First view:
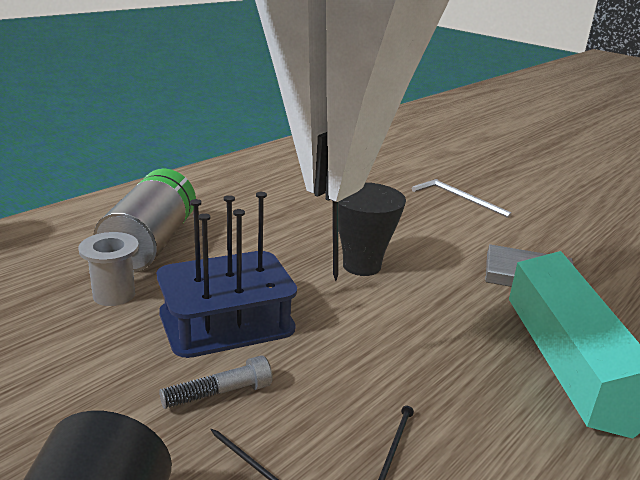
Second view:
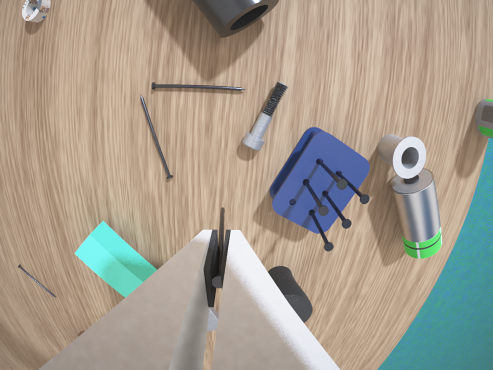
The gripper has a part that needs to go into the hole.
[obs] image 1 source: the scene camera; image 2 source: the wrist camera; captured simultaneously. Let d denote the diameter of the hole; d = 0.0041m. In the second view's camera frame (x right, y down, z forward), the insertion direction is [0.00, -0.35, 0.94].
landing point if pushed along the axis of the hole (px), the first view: [332, 327]

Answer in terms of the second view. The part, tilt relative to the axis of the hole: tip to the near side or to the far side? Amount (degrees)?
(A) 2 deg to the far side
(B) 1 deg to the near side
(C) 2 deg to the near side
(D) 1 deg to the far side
A
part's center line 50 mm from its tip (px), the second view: [220, 267]
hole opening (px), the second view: [292, 202]
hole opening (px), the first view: [270, 285]
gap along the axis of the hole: 21.5 mm
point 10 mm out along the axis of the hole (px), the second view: [295, 209]
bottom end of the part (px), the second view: [222, 207]
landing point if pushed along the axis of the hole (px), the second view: [225, 191]
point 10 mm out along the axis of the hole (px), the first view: [270, 265]

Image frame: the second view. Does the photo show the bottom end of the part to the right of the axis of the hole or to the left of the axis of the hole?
left

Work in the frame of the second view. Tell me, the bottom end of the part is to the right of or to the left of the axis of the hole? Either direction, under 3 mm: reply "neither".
left

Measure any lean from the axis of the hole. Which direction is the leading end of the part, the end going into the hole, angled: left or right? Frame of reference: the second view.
left
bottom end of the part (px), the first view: [335, 281]
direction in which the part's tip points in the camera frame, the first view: [0.02, 0.89, 0.46]

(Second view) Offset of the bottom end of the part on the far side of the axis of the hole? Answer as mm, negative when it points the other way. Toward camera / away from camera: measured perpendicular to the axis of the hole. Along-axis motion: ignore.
-12.0

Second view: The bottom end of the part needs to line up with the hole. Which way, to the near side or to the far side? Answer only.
far side

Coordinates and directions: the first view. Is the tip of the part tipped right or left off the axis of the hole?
right

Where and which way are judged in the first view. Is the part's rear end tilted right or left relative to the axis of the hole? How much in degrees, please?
left, 4 deg
